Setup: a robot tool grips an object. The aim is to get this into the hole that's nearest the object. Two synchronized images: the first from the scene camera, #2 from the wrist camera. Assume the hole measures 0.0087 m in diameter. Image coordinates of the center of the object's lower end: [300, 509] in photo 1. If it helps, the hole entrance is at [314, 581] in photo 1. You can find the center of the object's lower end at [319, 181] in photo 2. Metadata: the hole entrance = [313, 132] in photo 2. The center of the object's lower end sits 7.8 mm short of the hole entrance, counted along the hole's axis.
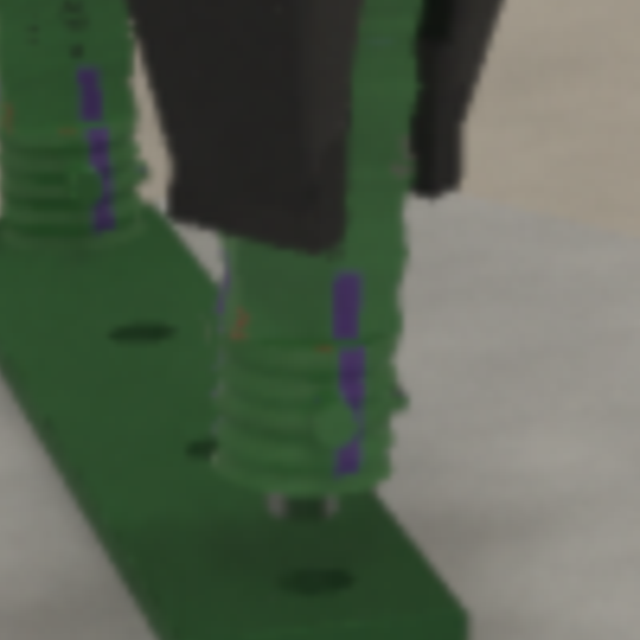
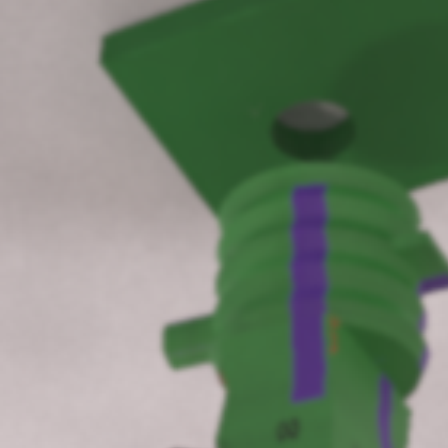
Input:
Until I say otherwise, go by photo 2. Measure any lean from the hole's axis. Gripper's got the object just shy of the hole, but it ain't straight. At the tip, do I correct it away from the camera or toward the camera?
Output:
Away
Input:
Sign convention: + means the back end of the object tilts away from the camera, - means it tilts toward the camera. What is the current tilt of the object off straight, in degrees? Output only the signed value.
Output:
+6
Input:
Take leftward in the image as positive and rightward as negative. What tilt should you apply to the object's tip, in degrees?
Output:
2°
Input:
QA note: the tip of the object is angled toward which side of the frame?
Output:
Right
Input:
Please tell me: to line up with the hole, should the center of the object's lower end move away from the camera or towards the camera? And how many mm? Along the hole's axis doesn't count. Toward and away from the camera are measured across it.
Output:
1.2 mm away
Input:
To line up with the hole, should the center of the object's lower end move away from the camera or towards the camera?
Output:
Away
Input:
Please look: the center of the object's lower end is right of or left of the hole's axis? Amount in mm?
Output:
0.5 mm right
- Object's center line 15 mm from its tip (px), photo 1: [306, 374]
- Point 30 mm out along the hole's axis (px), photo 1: [299, 307]
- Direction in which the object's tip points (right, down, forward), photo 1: [-0.05, 0.92, 0.39]
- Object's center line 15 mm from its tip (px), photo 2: [319, 318]
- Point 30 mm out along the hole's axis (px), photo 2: [322, 385]
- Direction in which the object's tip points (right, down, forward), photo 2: [0.00, -0.72, 0.69]
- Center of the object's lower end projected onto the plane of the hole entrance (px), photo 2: [317, 123]
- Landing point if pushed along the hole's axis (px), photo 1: [304, 579]
